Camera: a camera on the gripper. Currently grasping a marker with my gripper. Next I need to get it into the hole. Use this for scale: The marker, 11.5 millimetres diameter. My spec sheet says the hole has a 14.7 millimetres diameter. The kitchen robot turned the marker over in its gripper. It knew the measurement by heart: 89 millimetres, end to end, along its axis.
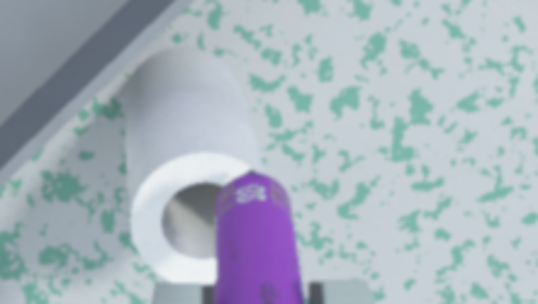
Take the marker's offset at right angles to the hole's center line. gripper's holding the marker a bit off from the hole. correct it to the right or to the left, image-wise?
to the left
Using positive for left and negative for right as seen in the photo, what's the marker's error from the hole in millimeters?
-9 mm
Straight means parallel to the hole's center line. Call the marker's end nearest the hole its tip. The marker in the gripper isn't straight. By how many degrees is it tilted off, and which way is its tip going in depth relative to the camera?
4.9°, tip away from the camera
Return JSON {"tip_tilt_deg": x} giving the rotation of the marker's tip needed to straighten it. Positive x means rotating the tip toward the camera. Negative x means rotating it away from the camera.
{"tip_tilt_deg": 4.9}
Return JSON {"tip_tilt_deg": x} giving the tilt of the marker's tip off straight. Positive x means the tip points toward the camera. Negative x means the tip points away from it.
{"tip_tilt_deg": -4.9}
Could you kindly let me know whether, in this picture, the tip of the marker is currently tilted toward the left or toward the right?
The tip is tilted toward the right.
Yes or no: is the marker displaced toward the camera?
Yes
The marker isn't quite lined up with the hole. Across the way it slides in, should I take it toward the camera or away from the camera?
away
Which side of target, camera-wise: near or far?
Near.
